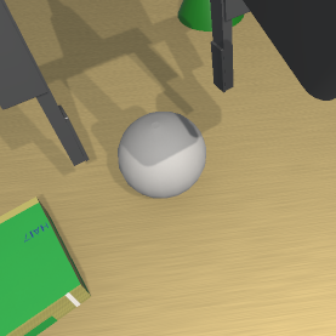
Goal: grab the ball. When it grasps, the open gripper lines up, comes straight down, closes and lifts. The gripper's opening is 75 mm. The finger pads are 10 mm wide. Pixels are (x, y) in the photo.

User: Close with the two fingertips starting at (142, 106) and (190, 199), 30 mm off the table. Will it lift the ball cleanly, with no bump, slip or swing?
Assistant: Yes
